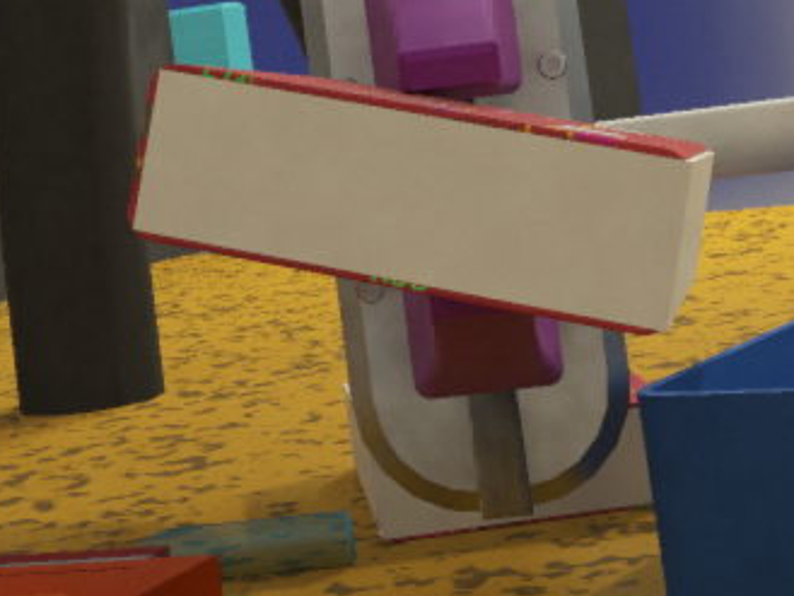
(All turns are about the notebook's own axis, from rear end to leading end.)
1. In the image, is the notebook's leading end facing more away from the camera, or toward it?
Toward

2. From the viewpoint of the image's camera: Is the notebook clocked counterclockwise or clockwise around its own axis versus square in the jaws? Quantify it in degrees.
17 degrees clockwise

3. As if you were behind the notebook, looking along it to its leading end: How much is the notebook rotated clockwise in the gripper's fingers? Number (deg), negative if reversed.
-17
